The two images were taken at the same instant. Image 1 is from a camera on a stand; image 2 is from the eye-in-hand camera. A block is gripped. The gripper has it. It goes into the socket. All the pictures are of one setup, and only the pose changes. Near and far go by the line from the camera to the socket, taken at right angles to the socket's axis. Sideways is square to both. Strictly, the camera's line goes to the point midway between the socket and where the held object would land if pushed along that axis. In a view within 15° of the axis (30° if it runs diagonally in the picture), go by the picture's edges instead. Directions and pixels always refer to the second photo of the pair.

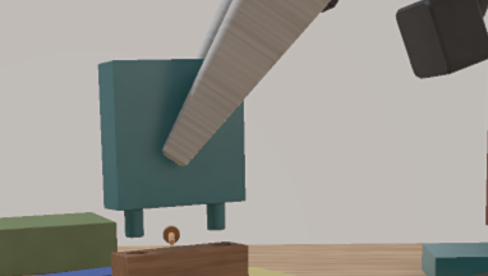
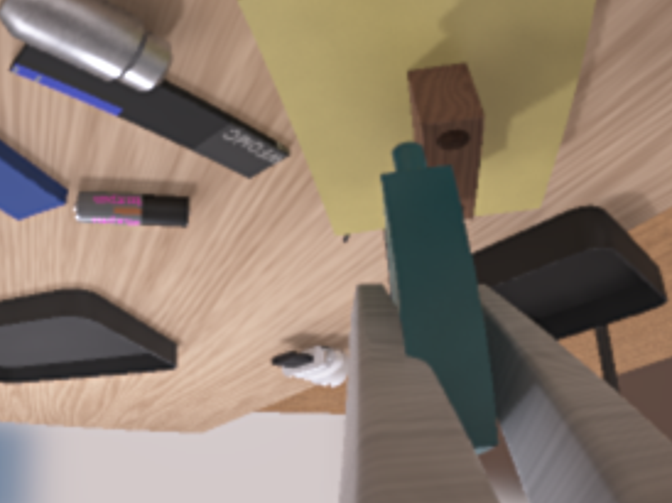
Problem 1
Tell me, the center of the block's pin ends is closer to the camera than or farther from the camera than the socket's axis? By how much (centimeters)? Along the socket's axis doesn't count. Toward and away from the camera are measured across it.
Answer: Closer, 0.73 cm

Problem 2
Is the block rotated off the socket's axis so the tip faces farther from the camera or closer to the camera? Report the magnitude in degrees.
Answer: 0 deg

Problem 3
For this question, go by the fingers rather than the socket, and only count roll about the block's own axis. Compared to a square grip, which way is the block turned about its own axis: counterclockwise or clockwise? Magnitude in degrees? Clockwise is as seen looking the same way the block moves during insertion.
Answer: Counterclockwise, 19 deg

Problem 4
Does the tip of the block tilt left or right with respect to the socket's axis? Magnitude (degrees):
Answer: 0 deg
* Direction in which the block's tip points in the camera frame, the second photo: [-0.01, -0.95, 0.32]

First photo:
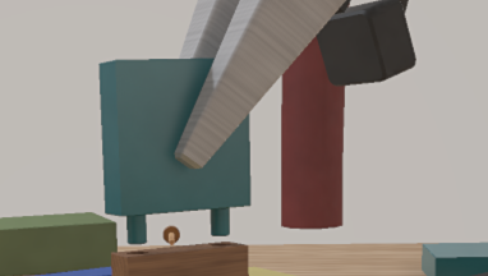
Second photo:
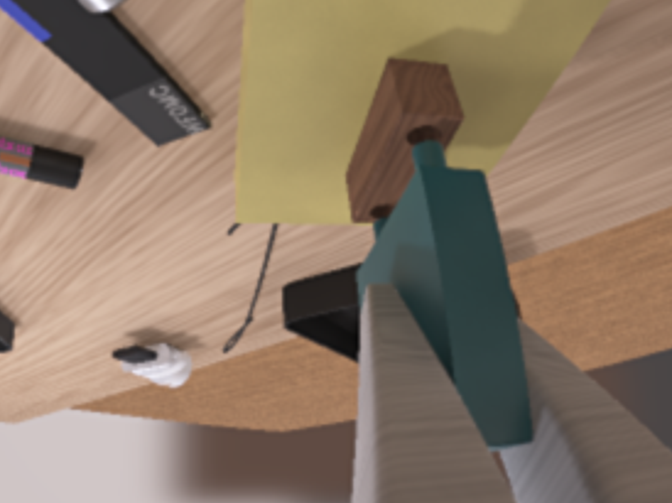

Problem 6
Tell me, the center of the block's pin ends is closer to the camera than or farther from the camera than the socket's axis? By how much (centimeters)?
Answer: 0.00 cm

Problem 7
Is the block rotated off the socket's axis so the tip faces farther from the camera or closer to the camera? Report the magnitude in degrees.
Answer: 0 deg

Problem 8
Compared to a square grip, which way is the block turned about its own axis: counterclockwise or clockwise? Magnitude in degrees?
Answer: 0 deg

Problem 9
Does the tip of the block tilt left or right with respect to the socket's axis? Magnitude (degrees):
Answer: 0 deg
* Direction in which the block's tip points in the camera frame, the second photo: [-0.01, -0.95, 0.32]

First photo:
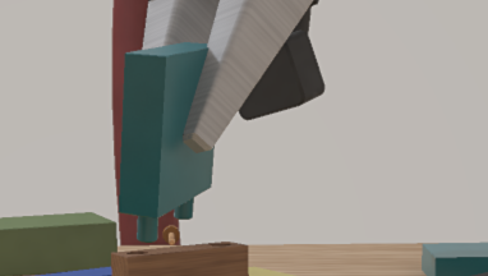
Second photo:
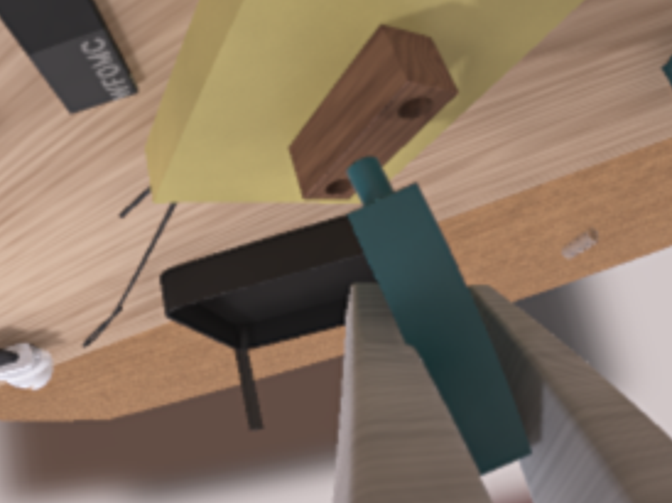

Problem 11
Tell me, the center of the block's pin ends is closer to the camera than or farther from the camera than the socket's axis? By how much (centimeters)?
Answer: Farther, 0.27 cm

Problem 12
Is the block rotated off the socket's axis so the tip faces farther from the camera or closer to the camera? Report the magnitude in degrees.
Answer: Closer, 7 deg

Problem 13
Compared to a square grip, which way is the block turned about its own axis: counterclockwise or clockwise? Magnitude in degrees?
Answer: Counterclockwise, 22 deg

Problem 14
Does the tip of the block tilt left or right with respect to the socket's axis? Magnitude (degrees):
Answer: Left, 8 deg
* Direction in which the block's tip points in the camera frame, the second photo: [-0.35, -0.91, 0.20]

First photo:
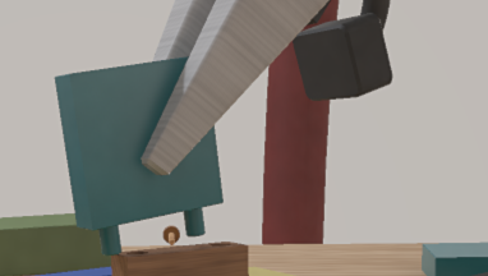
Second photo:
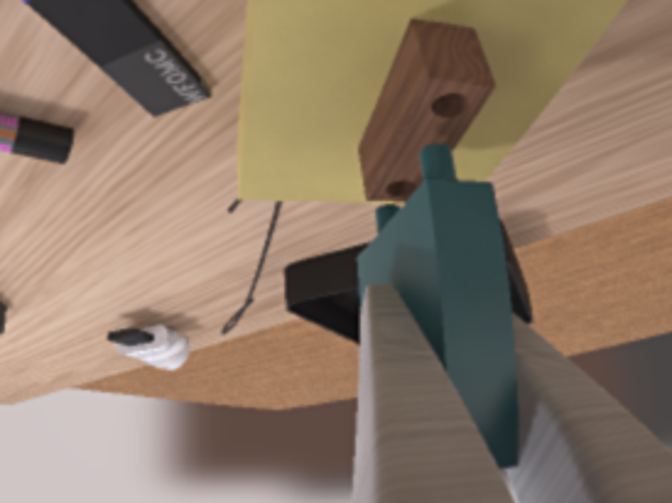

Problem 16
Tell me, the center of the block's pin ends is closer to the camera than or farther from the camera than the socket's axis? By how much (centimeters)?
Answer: Farther, 1.03 cm

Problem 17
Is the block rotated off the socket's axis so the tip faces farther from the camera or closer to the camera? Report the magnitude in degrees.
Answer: Closer, 6 deg

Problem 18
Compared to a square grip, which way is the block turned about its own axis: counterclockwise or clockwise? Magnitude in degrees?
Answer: 0 deg

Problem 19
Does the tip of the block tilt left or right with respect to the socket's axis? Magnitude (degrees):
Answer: Right, 2 deg
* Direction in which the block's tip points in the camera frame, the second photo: [-0.01, -0.98, 0.17]

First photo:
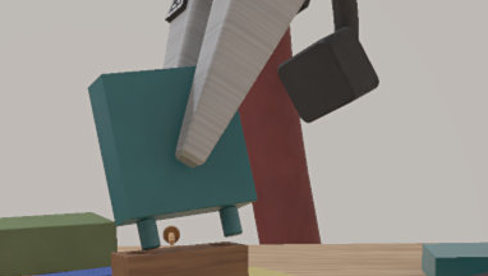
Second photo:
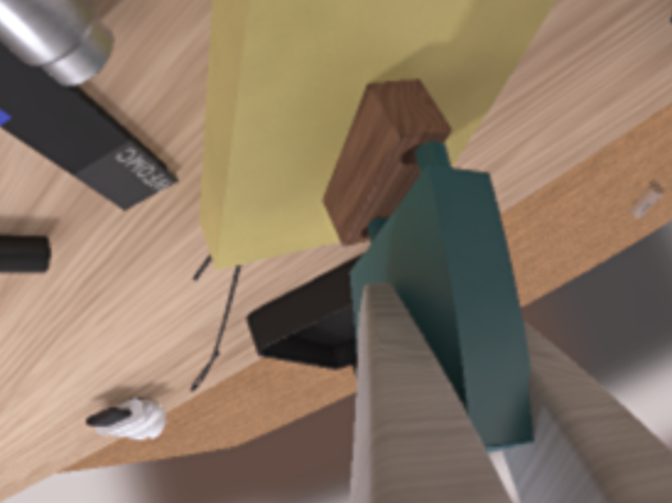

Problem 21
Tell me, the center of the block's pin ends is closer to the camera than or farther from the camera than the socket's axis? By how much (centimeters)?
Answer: Closer, 0.55 cm

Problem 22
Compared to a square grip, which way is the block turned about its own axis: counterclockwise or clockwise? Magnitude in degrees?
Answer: Clockwise, 4 deg

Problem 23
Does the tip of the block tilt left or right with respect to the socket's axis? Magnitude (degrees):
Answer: Right, 15 deg
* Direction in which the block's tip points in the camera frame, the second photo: [-0.01, -0.95, 0.32]

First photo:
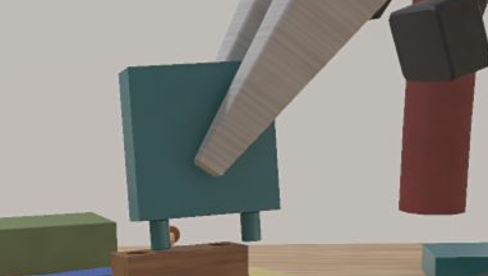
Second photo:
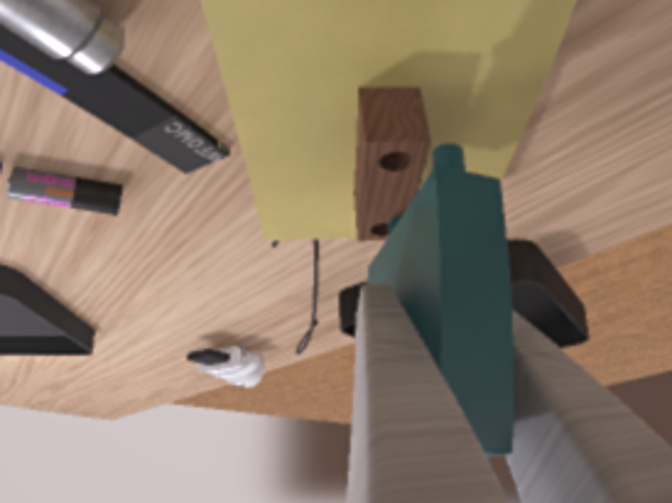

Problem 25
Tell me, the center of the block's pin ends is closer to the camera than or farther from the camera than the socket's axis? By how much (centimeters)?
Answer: Closer, 0.64 cm

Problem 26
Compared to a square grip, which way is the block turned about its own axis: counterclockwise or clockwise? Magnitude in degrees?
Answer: 0 deg

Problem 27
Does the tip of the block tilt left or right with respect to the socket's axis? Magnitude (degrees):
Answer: Right, 5 deg
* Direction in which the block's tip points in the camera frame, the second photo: [0.13, -0.95, 0.29]
